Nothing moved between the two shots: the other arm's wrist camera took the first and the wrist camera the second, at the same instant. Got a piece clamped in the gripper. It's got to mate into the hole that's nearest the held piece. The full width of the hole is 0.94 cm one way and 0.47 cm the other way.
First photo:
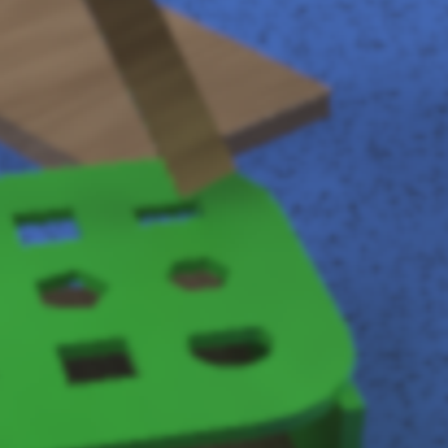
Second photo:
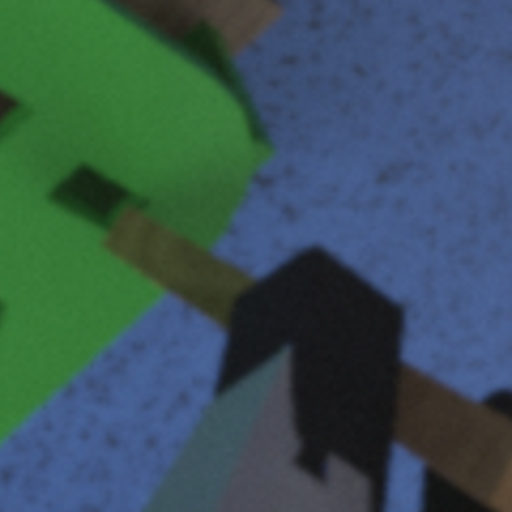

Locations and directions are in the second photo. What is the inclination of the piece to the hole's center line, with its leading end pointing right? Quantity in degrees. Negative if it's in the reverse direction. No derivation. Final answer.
-12
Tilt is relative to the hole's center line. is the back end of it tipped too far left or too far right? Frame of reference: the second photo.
right
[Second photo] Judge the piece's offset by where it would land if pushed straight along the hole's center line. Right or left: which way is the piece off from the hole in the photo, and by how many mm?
Right, 3.0 mm
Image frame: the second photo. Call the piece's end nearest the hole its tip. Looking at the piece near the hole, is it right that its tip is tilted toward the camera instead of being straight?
No
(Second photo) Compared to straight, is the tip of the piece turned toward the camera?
No
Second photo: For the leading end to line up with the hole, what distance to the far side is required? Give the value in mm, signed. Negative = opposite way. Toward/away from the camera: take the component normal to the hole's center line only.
-5.2
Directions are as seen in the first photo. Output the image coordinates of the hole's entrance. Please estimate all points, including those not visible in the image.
(168, 211)
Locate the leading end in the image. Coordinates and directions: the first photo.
(207, 182)
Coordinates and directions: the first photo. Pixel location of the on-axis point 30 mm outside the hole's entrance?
(167, 19)
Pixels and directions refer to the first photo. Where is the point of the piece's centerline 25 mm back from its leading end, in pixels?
(131, 24)
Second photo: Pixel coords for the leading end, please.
(149, 250)
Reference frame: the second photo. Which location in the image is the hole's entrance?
(97, 200)
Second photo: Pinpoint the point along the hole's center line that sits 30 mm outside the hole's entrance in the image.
(182, 454)
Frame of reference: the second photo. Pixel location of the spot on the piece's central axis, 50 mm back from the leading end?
(364, 382)
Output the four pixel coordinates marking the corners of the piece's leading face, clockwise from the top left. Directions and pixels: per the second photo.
(127, 205), (197, 255), (170, 294), (99, 245)
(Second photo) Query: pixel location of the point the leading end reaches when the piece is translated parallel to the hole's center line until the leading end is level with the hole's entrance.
(139, 221)
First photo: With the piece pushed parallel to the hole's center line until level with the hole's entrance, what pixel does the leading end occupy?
(207, 206)
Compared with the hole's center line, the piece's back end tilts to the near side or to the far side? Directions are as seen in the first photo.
Far side
